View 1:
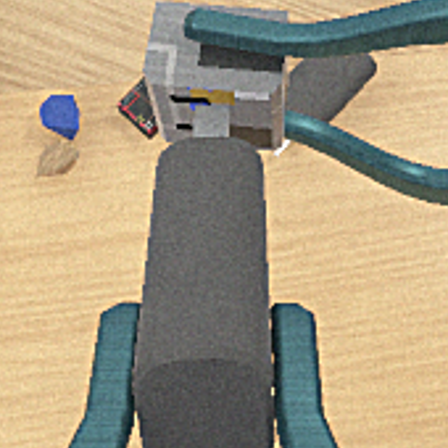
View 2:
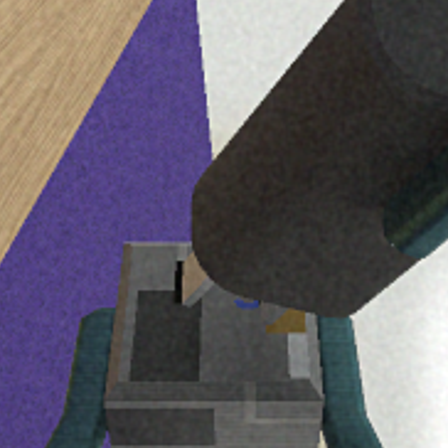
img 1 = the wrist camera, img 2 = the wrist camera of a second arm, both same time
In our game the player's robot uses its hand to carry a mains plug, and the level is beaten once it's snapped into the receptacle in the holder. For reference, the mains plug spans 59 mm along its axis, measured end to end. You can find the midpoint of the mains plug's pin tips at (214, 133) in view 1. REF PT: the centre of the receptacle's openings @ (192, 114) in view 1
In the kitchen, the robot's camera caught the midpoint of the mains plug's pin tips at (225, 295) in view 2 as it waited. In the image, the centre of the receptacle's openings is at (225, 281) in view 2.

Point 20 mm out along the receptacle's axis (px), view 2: (225, 192)

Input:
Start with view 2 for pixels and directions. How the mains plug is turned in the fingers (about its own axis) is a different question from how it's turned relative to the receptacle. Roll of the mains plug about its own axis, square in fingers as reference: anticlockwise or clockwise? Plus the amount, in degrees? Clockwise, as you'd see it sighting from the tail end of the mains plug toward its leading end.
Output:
Anticlockwise, 4 degrees

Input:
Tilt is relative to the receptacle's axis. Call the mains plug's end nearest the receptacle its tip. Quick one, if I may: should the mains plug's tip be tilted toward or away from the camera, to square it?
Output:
Toward

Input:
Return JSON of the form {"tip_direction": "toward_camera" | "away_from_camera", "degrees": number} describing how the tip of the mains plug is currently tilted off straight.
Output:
{"tip_direction": "away_from_camera", "degrees": 8}
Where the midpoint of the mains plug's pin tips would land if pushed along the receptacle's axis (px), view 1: (216, 116)

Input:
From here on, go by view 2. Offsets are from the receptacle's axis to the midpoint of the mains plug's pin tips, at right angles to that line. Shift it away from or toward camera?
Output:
Away
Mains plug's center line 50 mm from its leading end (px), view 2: (422, 97)
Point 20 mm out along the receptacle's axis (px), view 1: (177, 215)
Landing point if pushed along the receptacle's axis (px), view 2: (225, 309)

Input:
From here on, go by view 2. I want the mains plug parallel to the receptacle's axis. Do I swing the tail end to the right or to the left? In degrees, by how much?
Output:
Left, 26 degrees

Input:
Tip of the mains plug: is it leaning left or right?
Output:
Left.
